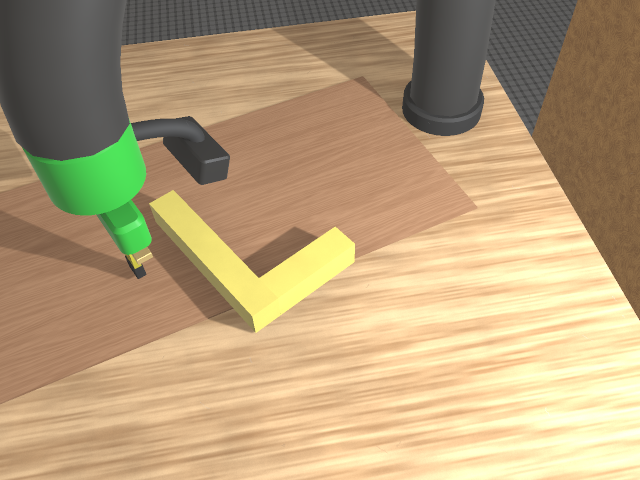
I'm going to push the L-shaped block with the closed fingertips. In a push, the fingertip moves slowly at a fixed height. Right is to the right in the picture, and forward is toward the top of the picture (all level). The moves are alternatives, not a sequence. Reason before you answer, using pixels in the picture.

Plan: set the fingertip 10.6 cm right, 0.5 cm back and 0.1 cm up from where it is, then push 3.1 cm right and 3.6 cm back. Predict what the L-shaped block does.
Center of mass: (244, 261)
Path: (253, 273) to (286, 306)
The line of the push goes through the center of mass.
That leaves almost no lever to turn it.
Answer: It slides along with almost no turn.

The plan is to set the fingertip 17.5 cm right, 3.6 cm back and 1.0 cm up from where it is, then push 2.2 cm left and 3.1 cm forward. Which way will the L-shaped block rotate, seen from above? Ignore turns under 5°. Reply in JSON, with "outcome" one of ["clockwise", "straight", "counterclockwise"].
Center of mass: (244, 261)
Path: (329, 295) to (304, 266)
Looking along the push, its line passes 3.9 cm right of the center of mass.
Pushing on the right turns it counterclockwise.
Answer: {"outcome": "counterclockwise"}

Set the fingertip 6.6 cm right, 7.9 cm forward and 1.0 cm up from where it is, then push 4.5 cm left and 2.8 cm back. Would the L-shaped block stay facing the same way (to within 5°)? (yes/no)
Center of mass: (244, 261)
Path: (217, 198) to (167, 220)
Looking along the push, its line passes 8.1 cm right of the center of mass.
Pushing on the right turns it counterclockwise.
Answer: no
